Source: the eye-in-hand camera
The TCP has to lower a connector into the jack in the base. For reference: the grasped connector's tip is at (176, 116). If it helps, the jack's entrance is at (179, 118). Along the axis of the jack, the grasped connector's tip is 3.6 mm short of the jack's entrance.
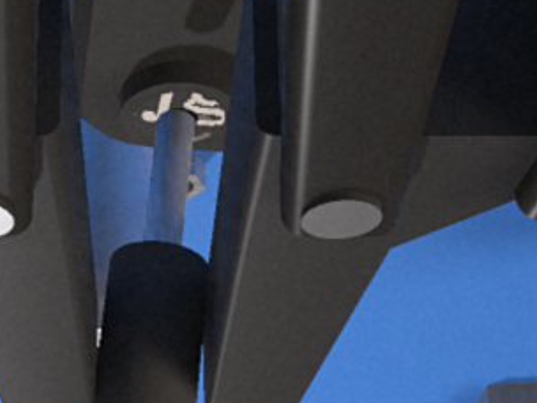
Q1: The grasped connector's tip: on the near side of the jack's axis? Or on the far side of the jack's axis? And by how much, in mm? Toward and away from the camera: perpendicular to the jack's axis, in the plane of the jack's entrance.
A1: Near side, 5.9 mm
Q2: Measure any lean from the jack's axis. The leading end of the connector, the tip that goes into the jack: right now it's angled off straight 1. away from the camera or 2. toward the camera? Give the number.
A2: 1
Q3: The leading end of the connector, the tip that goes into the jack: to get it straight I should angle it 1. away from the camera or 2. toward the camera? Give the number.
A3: 2
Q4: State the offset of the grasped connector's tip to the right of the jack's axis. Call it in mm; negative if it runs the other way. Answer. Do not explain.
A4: -0.3
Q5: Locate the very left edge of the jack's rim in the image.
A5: (160, 118)
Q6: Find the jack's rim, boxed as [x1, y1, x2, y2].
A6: [160, 107, 198, 129]
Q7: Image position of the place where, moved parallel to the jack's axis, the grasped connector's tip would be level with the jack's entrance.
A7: (176, 87)
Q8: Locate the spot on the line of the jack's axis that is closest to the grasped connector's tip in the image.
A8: (179, 147)
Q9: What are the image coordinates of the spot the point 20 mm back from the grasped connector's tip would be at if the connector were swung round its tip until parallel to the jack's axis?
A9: (178, 291)
